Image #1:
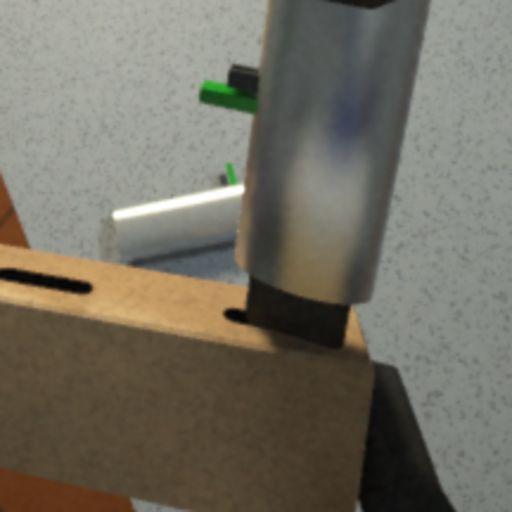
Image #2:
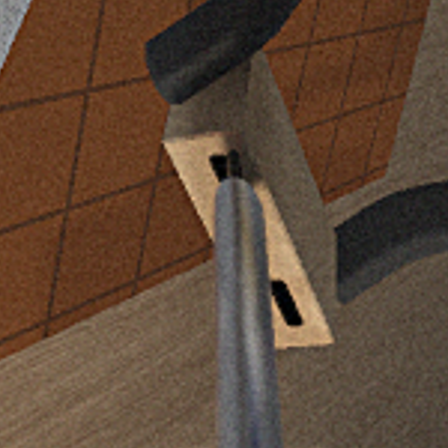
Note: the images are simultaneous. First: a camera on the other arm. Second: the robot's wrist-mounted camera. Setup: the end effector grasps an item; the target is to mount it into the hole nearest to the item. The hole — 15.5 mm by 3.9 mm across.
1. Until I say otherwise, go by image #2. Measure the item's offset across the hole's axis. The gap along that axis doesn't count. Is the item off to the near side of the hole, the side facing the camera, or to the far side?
near

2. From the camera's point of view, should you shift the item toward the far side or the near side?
The far side

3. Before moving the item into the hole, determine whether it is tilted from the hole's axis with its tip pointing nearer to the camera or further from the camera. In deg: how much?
further, 4°

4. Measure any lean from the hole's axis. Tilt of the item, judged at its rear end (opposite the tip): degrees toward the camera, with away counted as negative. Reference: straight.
4°

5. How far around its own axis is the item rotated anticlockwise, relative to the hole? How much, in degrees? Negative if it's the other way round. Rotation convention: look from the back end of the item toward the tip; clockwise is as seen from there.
-10

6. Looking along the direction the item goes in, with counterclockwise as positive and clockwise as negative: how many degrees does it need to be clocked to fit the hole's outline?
10°
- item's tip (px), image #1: (292, 331)
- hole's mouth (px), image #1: (277, 323)
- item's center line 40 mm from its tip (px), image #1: (334, 68)
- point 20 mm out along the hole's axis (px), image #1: (293, 190)
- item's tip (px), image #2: (237, 177)
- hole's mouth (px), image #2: (230, 183)
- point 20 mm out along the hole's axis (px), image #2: (215, 279)
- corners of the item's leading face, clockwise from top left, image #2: (226, 151), (238, 149), (247, 201), (236, 203)
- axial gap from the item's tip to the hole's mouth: 0 mm
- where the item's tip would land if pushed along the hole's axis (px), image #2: (237, 175)
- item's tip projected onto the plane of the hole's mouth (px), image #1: (292, 334)
